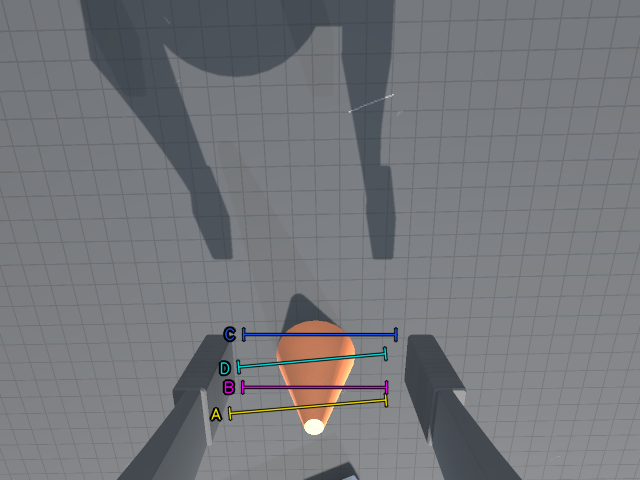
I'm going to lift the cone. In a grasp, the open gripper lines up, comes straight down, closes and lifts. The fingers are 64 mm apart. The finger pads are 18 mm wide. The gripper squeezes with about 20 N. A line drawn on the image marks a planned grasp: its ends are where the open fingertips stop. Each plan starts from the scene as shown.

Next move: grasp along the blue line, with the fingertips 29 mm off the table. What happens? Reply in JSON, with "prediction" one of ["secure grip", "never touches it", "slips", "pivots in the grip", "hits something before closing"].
{"prediction": "never touches it"}

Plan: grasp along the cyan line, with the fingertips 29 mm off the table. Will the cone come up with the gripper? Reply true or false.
false
